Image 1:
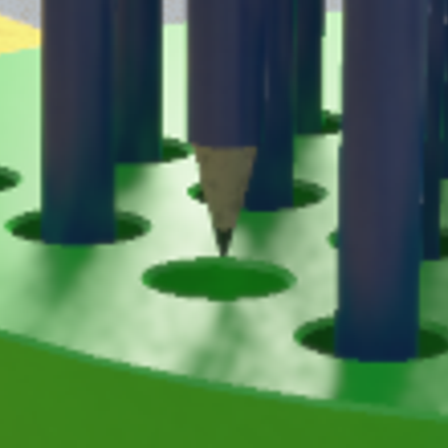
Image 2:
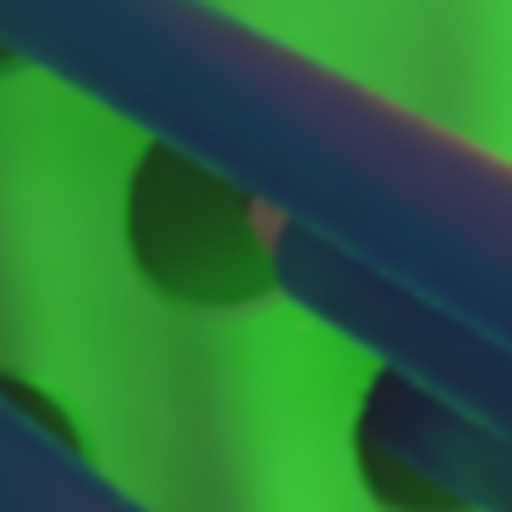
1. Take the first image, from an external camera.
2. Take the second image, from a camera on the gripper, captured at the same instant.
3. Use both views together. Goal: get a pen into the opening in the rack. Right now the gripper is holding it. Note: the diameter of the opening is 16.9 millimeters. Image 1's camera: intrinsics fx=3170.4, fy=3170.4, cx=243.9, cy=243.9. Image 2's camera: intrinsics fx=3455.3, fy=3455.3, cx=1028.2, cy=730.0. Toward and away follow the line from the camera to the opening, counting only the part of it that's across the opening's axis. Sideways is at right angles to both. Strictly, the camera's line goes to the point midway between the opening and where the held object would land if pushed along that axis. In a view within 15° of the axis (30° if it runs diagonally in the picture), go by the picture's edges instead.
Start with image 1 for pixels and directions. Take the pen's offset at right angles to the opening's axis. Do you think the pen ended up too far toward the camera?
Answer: Yes

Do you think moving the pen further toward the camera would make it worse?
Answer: Yes

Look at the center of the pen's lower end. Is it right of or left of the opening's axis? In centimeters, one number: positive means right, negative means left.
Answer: 0.05

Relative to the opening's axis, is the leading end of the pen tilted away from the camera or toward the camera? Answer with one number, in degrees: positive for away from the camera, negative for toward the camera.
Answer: -0.3
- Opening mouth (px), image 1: (218, 278)
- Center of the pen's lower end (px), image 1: (223, 254)
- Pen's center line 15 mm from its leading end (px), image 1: (225, 131)
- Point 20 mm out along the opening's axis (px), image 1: (221, 114)
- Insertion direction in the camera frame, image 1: [-0.02, 0.96, 0.27]
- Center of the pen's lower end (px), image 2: (245, 199)
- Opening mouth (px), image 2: (233, 207)
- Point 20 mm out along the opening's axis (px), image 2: (353, 281)
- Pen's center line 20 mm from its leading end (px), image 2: (368, 275)
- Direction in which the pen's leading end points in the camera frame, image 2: [-0.61, -0.38, 0.69]
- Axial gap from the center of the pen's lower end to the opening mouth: 0.34 cm
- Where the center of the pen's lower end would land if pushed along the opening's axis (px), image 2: (225, 187)
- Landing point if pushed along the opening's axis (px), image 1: (222, 282)
